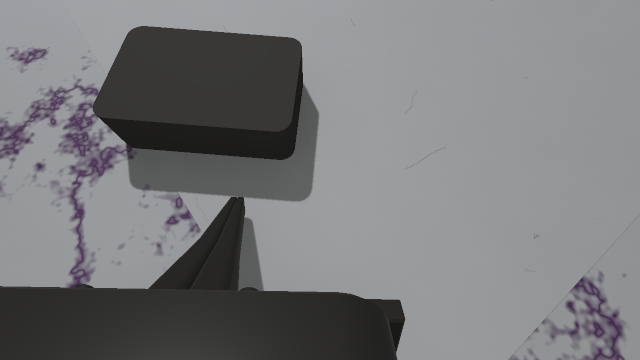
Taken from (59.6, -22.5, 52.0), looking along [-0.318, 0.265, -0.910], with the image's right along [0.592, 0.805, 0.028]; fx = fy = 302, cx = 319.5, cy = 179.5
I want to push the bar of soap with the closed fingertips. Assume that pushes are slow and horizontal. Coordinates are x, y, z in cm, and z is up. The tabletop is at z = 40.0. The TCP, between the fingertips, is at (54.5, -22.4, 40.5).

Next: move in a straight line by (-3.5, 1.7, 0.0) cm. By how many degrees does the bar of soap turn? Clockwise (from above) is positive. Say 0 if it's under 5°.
-7

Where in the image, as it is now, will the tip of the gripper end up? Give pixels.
(231, 123)

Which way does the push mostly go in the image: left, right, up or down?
up

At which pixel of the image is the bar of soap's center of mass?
(212, 92)

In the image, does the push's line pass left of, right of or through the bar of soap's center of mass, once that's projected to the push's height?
Right of it

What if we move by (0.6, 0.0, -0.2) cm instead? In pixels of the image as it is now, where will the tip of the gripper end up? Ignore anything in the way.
(247, 217)
